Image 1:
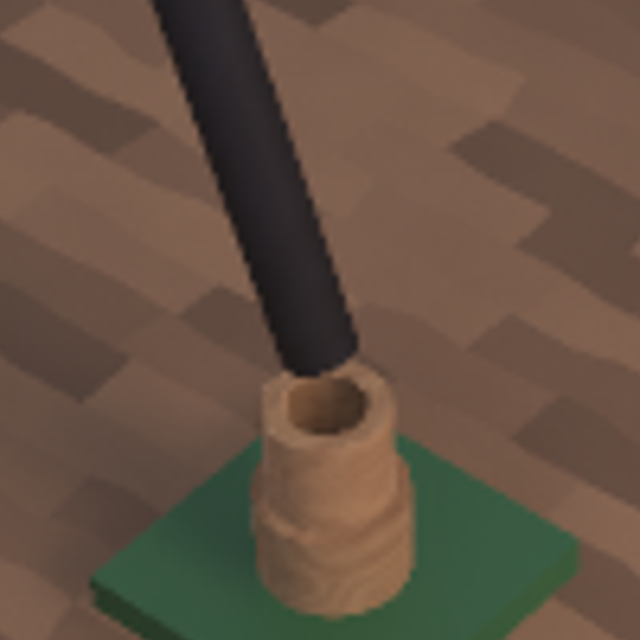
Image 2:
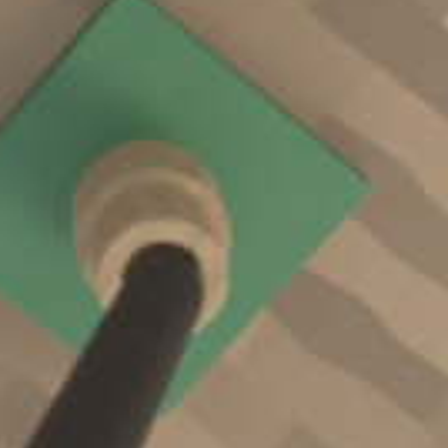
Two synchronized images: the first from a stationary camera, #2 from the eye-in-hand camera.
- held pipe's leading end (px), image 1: (319, 350)
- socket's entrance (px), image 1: (325, 403)
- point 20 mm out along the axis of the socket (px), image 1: (318, 287)
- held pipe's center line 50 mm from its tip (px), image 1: (206, 25)
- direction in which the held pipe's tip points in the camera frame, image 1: [0.26, 0.61, 0.75]
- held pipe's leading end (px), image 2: (163, 294)
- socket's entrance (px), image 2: (162, 280)
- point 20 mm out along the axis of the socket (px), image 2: (175, 338)
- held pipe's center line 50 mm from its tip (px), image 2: (93, 432)
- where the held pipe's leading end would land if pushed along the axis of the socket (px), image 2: (158, 271)
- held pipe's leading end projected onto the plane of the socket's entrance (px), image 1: (322, 396)
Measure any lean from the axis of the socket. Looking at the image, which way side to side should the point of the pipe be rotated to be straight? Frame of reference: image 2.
Left
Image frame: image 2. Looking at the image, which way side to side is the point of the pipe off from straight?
Right
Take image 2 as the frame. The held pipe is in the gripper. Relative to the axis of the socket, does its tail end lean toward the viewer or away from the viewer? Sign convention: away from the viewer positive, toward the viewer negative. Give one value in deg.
-7
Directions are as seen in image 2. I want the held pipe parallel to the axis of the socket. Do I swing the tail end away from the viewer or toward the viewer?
away
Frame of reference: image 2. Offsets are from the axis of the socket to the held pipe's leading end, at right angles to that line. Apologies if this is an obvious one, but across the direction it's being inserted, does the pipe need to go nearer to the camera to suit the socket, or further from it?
further
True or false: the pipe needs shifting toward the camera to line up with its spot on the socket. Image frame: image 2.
False
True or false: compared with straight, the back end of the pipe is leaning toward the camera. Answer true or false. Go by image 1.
false
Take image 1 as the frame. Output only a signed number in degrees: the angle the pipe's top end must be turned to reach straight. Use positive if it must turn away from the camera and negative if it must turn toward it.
-5
